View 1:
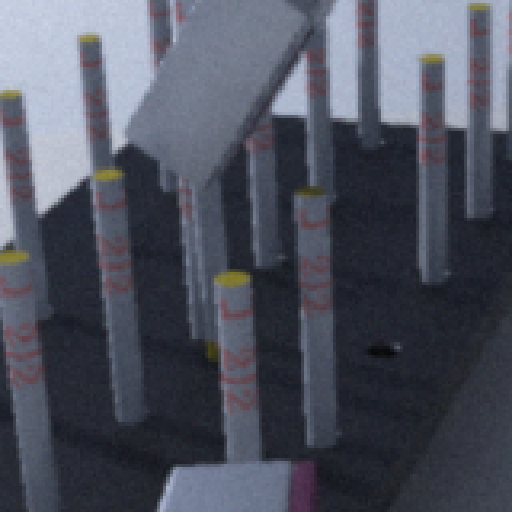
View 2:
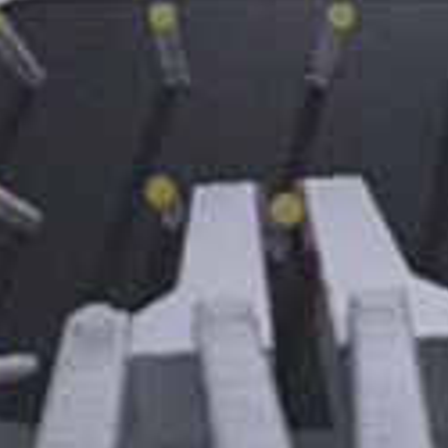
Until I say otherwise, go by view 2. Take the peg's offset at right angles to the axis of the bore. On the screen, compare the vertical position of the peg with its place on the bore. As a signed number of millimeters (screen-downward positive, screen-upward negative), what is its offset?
-22.4 mm
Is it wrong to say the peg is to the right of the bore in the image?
Yes
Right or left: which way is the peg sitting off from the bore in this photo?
left
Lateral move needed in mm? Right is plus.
9.9 mm
